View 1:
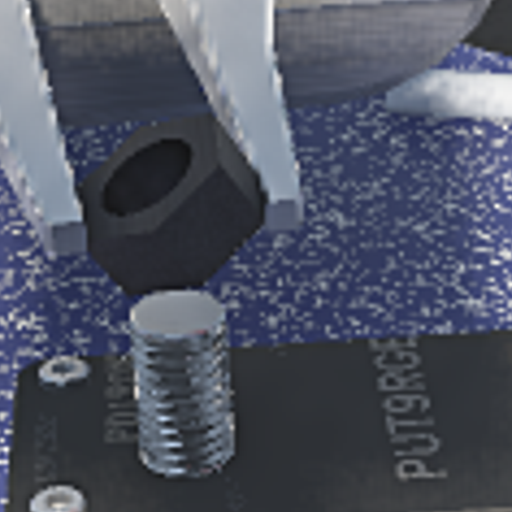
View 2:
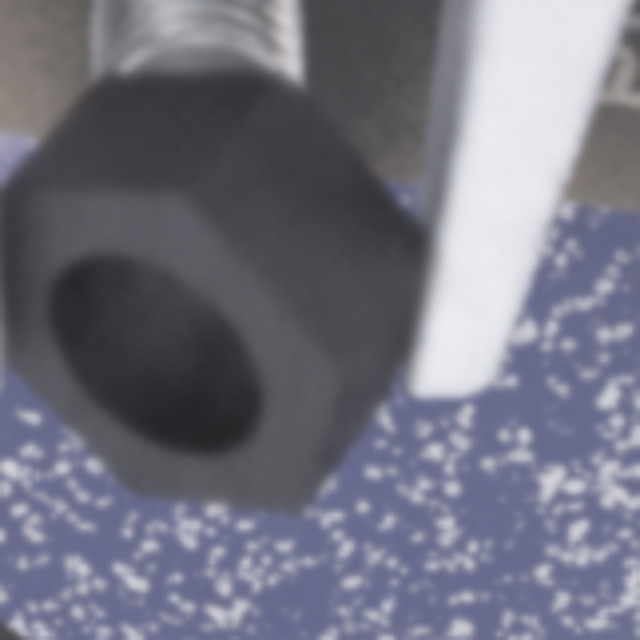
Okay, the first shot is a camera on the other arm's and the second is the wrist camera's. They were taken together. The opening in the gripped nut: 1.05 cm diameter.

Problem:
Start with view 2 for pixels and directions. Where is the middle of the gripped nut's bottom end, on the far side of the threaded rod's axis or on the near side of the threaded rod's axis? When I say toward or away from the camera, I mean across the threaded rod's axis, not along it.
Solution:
near side
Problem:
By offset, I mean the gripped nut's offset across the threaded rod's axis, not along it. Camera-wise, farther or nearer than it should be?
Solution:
Nearer
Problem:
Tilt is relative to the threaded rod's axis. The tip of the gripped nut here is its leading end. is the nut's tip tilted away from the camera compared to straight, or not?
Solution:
no
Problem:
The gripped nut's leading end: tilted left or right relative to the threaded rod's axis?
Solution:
right
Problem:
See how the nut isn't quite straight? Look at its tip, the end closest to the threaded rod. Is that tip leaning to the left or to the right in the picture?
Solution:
Right
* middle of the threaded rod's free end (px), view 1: (177, 311)
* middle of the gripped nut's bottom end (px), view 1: (194, 234)
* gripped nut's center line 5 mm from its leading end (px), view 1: (166, 200)
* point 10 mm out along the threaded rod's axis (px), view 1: (171, 225)
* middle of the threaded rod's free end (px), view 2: (199, 131)
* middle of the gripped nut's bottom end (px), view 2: (254, 233)
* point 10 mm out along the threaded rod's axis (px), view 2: (202, 275)
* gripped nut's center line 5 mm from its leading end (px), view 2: (196, 306)
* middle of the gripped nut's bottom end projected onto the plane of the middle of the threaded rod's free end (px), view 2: (249, 116)
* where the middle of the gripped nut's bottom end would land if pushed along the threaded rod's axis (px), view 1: (198, 304)
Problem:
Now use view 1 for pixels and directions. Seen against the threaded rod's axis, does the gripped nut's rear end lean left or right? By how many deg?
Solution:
left, 30 degrees
